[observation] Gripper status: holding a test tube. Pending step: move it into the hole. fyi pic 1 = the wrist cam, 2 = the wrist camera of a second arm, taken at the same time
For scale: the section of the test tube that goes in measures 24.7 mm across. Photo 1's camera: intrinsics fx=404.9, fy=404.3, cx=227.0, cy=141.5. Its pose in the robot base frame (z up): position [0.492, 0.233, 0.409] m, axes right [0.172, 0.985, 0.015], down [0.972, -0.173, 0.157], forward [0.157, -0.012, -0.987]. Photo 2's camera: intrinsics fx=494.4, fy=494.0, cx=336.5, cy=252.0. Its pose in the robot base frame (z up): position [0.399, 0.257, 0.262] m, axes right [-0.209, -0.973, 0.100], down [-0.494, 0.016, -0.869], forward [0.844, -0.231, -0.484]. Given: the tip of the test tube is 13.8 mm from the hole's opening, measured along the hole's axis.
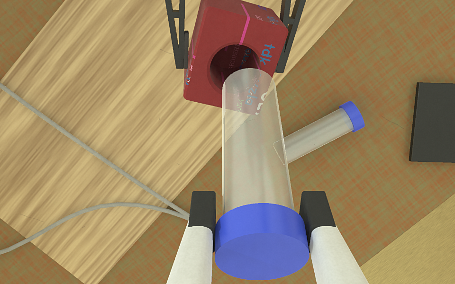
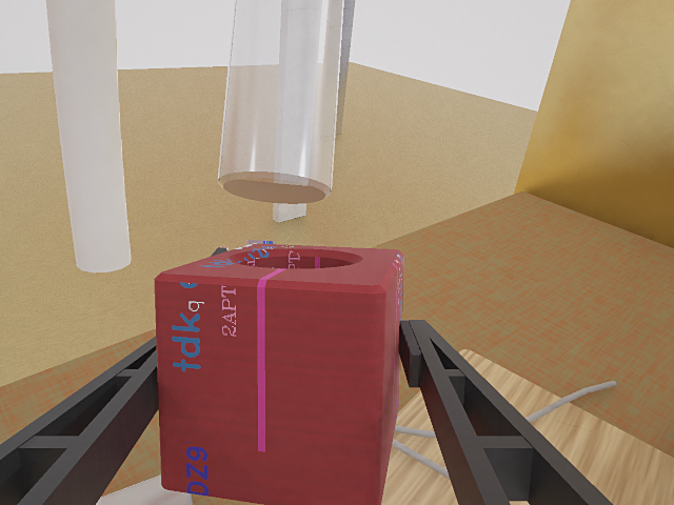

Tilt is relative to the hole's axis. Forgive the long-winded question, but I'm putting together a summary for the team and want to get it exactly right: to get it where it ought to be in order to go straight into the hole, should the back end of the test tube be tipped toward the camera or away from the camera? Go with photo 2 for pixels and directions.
Toward
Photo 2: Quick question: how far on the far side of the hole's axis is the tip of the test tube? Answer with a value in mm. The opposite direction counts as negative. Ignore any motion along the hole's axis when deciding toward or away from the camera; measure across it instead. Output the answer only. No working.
4.0
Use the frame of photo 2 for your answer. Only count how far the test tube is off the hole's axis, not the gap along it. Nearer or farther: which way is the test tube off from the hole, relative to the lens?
Farther
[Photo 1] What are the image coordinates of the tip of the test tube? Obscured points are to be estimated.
[248, 89]
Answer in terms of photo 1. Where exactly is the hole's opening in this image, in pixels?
[235, 70]
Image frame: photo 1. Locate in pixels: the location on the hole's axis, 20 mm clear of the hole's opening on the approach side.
[240, 86]
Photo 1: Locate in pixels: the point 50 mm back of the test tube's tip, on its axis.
[255, 171]
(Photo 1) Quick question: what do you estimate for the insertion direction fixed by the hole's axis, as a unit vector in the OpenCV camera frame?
[-0.08, -0.50, 0.86]
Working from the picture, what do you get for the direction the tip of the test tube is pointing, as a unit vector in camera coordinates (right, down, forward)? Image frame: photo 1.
[-0.01, -0.71, 0.70]
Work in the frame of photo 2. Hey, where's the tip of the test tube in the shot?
[274, 192]
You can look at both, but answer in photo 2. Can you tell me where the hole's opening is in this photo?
[296, 257]
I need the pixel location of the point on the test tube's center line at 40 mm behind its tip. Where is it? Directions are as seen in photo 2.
[288, 21]
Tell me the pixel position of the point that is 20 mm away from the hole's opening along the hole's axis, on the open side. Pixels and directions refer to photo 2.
[296, 162]
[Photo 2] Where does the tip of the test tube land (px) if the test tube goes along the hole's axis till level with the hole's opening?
[275, 254]
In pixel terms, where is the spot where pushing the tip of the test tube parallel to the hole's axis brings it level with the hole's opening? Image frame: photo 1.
[245, 78]
